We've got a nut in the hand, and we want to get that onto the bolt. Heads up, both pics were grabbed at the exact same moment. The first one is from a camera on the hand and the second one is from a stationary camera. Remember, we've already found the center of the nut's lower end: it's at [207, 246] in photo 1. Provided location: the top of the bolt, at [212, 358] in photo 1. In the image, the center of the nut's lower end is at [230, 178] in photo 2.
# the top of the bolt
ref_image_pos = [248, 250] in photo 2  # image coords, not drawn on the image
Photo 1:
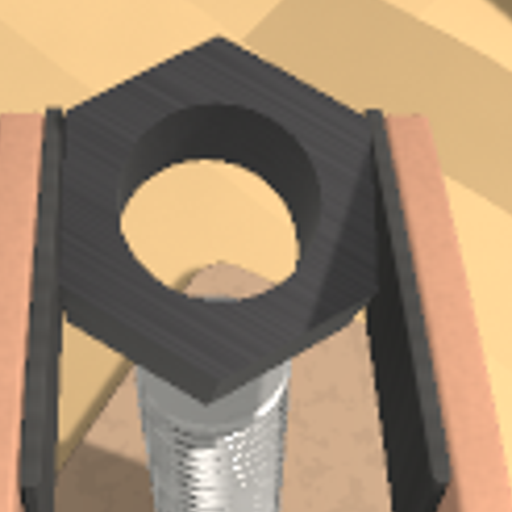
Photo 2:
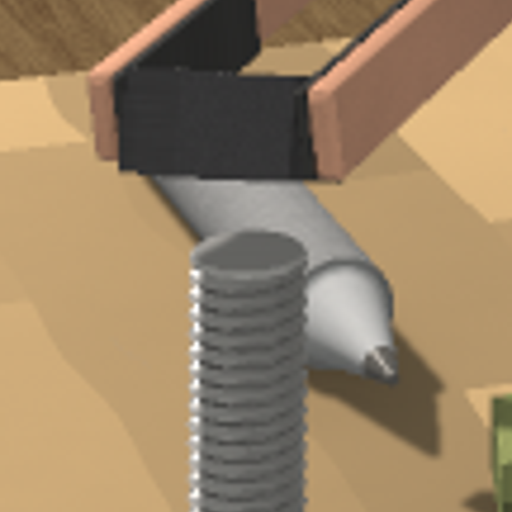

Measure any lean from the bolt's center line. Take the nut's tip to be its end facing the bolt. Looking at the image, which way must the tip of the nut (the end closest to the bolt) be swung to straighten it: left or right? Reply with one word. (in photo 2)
right
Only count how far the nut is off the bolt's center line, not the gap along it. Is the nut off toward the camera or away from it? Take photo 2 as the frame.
toward
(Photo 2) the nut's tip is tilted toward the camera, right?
yes
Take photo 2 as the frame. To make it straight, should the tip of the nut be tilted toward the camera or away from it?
The tip should be tilted 19.2° away from the camera.
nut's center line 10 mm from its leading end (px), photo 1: [216, 212]
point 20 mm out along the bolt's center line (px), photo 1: [207, 240]
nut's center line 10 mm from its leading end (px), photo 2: [237, 100]
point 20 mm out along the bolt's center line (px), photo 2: [249, 106]
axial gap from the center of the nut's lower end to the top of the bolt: 11.8 mm
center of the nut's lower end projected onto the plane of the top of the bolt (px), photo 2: [230, 264]
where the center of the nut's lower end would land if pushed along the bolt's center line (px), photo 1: [210, 314]
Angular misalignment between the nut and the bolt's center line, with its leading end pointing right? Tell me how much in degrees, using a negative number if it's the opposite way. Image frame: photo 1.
-5.1
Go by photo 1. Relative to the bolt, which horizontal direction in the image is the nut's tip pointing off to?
Left
